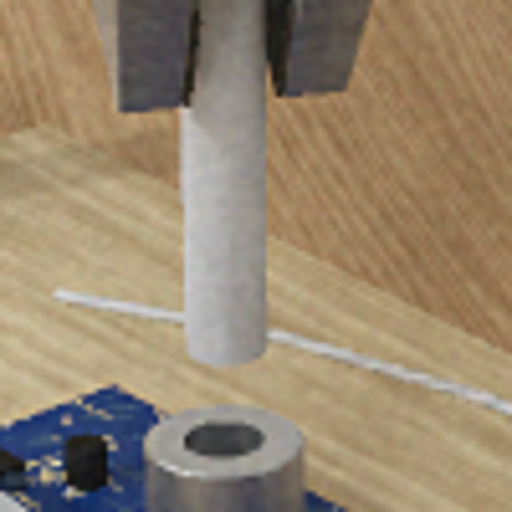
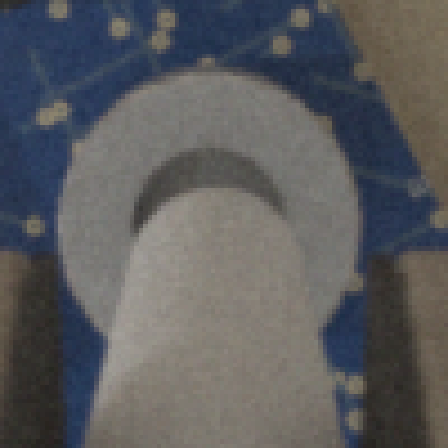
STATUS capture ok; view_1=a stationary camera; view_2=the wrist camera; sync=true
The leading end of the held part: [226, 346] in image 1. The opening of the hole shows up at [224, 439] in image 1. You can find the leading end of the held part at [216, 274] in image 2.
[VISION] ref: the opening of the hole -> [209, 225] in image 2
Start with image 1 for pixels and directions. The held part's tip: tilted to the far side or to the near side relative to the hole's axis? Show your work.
If it were straight, the held part would be seen about 65° from end-on
It's seen about 62° from end-on
Its rear end leans 65 - 62 = 3° to the near side, so its tip points to the far side
=> Far side
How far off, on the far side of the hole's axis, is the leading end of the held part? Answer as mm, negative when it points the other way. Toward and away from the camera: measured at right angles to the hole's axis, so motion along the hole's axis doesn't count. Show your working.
Tip at [226, 346], hole at [224, 439]
Gap along the axis ≈ 15.9 mm
Pushed straight in, it lands at [228, 442]
Its miss has a component of 3.2 px to the near side
Scale that way ≈ 3.01 px/mm
Offset = 3.2 / 3.01 = 1.1 mm
=> -1.1
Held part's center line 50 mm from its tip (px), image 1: [222, 34]
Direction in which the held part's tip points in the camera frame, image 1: [0.04, 0.84, 0.54]
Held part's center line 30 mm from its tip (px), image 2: [215, 398]
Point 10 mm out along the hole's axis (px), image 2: [209, 244]
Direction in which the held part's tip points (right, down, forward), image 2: [0.00, 0.01, 1.00]
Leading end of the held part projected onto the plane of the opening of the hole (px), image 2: [215, 240]
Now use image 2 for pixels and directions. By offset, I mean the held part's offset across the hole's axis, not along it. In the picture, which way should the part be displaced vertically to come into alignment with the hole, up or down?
Up
